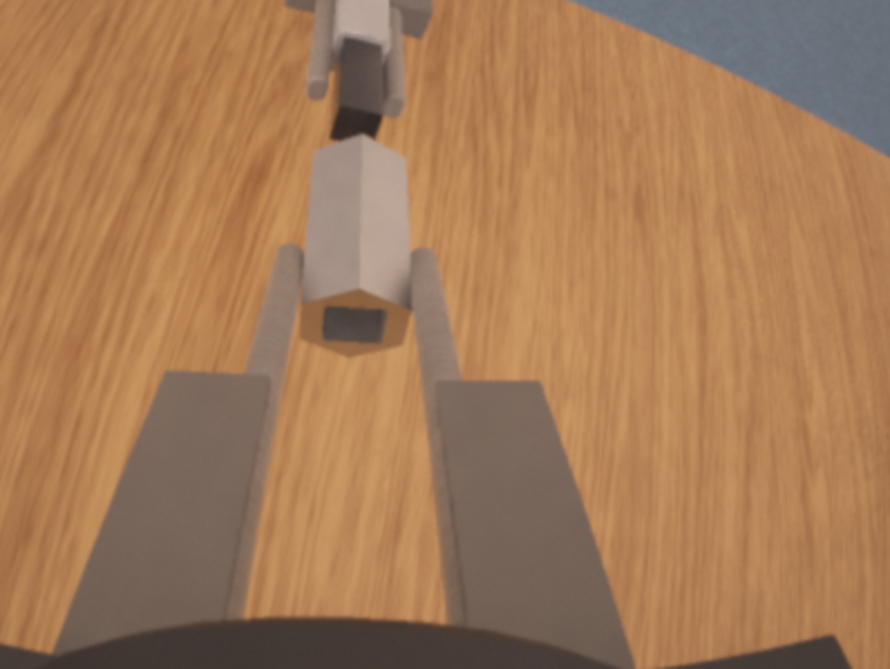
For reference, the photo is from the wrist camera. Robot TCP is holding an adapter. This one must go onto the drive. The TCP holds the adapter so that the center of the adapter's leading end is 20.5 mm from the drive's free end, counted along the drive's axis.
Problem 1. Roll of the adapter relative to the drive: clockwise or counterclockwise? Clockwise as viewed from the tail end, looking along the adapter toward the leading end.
Counterclockwise

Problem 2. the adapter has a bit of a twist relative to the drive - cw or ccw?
ccw

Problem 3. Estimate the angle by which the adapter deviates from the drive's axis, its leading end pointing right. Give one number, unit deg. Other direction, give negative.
0

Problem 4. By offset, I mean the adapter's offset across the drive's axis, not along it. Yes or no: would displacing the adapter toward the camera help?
No

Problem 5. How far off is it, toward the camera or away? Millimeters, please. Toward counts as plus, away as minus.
+1.8 mm
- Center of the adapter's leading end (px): (357, 172)
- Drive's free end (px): (356, 127)
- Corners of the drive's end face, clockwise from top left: (339, 104), (384, 115), (371, 149), (328, 139)
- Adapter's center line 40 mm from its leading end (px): (354, 301)
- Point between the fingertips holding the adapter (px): (356, 262)
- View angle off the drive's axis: 39°
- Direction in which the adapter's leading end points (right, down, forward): [0.02, -0.76, 0.65]
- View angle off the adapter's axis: 43°
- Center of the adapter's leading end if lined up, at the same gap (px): (354, 177)
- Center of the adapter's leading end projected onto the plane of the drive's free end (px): (359, 122)
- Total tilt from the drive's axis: 1°
